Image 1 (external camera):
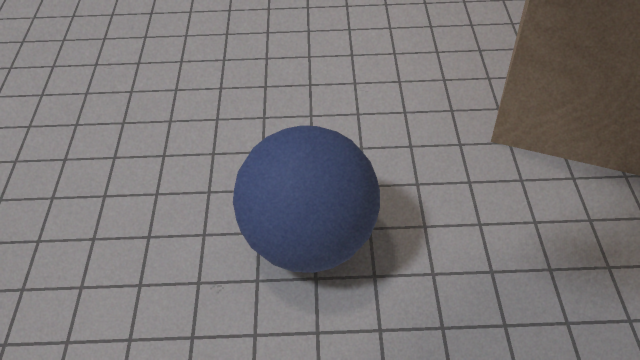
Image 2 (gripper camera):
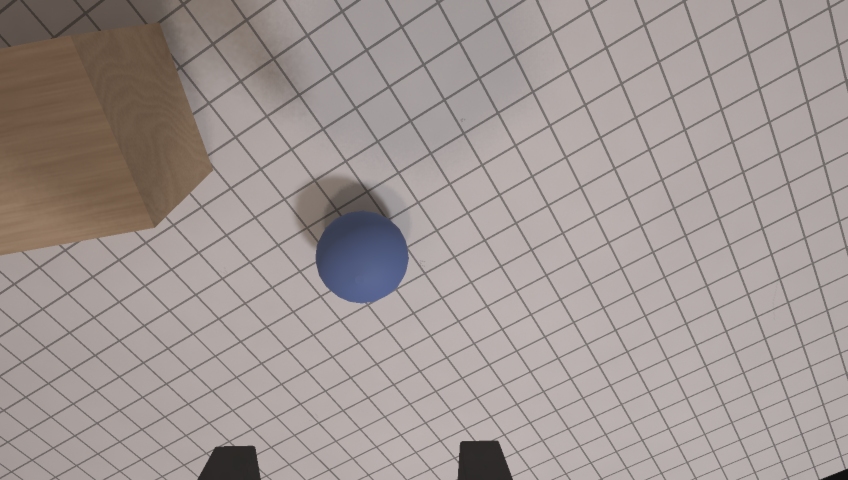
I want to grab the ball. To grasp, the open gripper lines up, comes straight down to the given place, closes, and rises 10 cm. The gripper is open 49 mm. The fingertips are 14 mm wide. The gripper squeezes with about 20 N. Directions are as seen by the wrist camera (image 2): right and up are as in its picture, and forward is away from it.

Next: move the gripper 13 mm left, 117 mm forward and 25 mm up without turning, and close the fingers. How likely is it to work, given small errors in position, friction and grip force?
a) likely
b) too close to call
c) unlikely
c

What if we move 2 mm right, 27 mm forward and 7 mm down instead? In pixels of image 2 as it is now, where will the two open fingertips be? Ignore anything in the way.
(294, 449) and (459, 446)

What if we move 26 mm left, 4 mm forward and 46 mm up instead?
(158, 276) and (355, 275)

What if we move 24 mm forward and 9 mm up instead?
(284, 401) and (453, 398)
